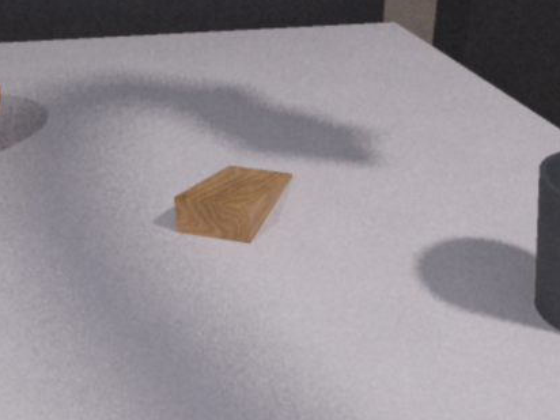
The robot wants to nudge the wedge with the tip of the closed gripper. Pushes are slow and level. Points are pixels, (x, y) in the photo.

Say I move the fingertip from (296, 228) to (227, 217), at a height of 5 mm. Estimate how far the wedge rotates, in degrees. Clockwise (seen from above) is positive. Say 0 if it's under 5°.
30

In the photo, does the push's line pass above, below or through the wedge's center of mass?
Below it

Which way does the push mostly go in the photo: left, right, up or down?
left
